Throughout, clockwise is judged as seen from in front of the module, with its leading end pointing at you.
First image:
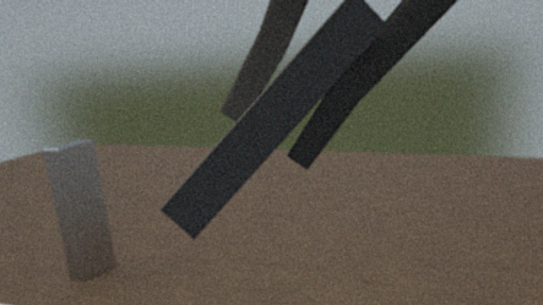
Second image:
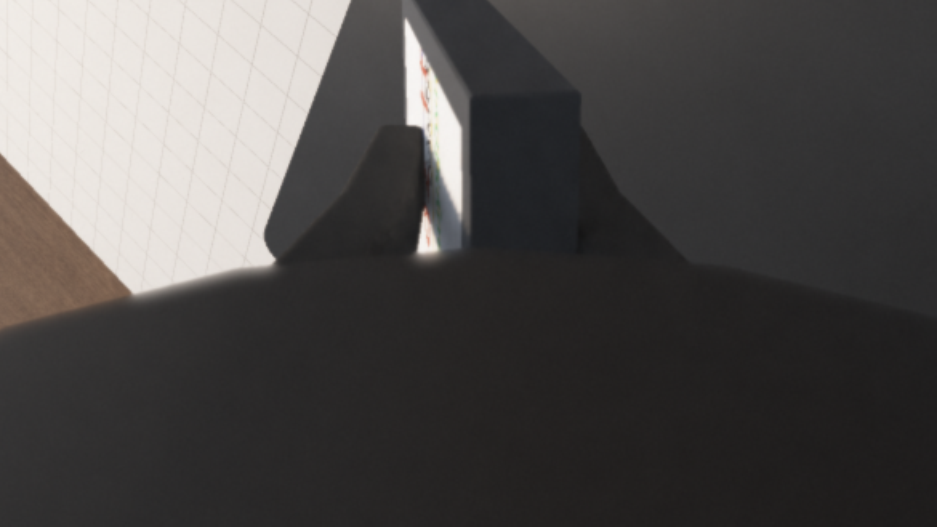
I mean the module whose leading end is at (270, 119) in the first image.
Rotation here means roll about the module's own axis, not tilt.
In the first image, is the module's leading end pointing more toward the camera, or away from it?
toward
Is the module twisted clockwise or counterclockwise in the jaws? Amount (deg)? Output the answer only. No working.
clockwise, 10 deg
